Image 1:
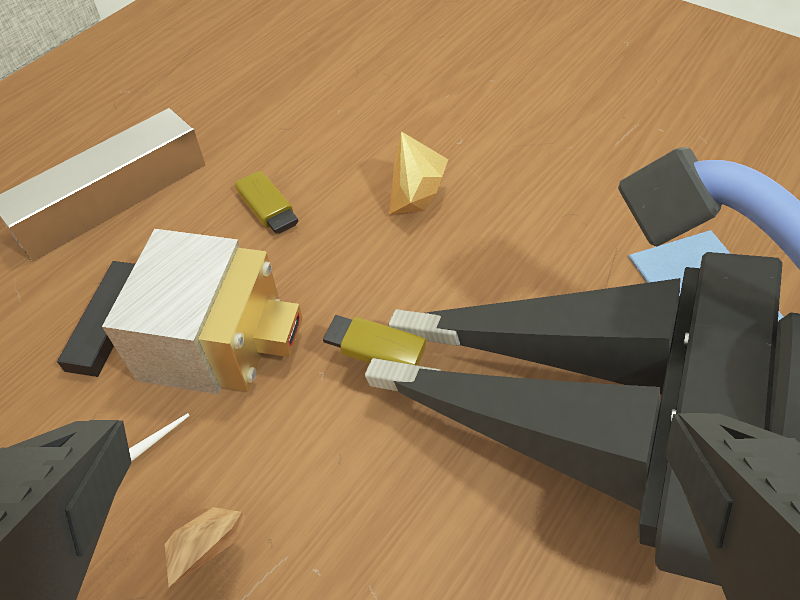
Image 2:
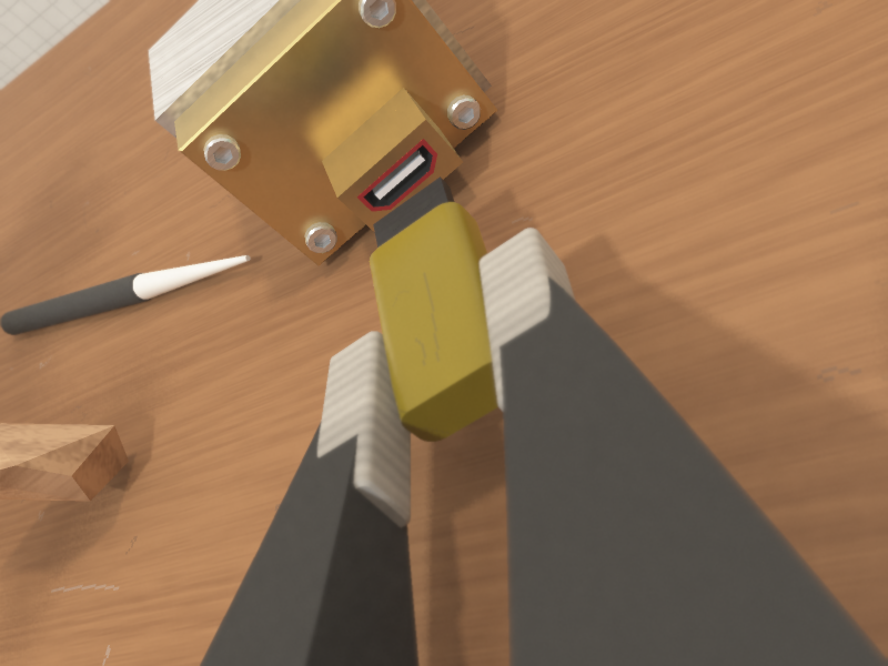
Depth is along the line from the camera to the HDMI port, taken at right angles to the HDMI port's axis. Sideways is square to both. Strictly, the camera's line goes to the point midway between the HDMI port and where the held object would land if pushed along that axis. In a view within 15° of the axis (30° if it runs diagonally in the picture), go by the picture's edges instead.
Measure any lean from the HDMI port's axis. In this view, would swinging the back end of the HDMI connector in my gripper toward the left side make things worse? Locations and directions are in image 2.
Yes
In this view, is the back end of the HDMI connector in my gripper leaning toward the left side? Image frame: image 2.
Yes
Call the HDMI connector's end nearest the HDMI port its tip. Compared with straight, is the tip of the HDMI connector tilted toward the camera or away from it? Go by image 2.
The tip is tilted 3° toward the camera.
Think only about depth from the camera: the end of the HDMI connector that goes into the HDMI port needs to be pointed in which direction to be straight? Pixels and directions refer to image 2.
Away from the camera
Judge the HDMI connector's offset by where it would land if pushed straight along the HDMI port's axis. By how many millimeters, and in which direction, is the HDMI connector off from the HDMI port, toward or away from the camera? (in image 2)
4.2 mm toward the camera
